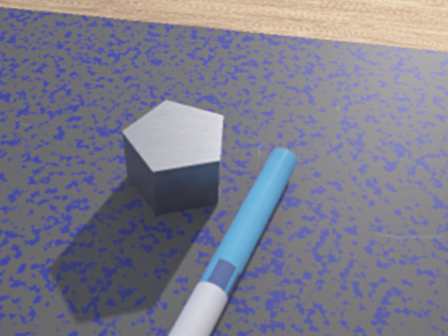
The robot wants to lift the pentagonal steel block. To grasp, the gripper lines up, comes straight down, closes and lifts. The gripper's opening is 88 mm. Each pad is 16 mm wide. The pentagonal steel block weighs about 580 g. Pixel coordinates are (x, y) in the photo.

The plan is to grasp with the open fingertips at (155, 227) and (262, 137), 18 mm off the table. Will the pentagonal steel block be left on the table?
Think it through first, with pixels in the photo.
Way in: clear.
The fingers overlap it by 17 mm from their tips.
They meet a corner or a slope.
That's too steep for friction to hold.
Answer: Yes
